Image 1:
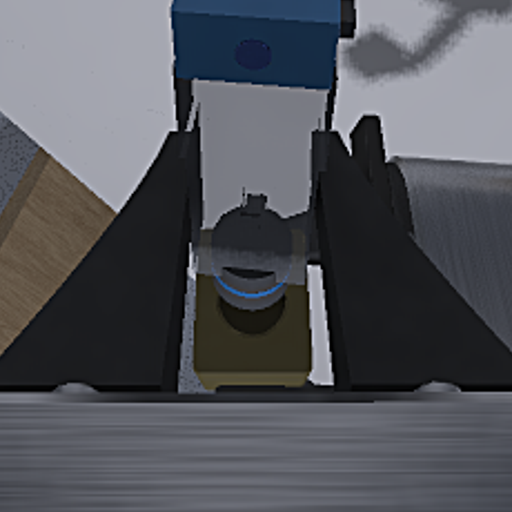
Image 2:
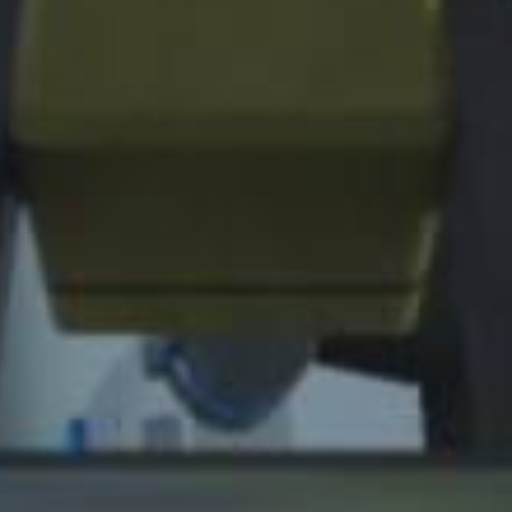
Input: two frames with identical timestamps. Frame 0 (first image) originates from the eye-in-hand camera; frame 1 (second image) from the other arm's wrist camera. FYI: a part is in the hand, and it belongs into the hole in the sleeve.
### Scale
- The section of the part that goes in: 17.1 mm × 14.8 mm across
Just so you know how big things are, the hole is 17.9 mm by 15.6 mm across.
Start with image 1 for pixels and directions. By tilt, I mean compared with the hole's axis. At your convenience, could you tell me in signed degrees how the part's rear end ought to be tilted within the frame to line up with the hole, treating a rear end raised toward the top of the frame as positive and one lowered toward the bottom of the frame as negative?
-17°
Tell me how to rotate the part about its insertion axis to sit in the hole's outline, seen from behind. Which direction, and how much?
Counterclockwise, 6 degrees
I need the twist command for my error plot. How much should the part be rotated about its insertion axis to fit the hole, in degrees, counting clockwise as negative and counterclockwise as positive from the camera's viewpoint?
6°
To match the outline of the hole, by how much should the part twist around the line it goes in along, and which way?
Anticlockwise, 6°.
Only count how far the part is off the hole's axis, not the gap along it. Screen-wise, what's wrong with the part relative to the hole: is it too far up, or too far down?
It's too far down on the screen.
